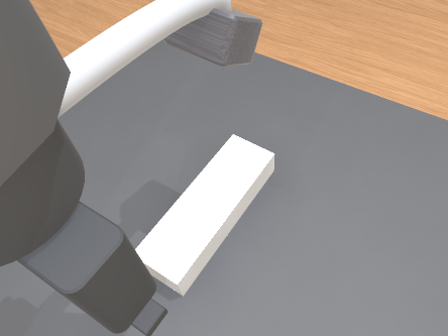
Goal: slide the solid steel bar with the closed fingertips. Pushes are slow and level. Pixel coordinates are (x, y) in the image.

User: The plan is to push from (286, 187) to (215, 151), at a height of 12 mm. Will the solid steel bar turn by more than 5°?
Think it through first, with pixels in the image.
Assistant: In the image, it goes mostly left.
The center of mass is at (210, 207).
The push's line passes above the center of mass.
Pushing left, above the center of mass, turns it counterclockwise.
Answer: Yes
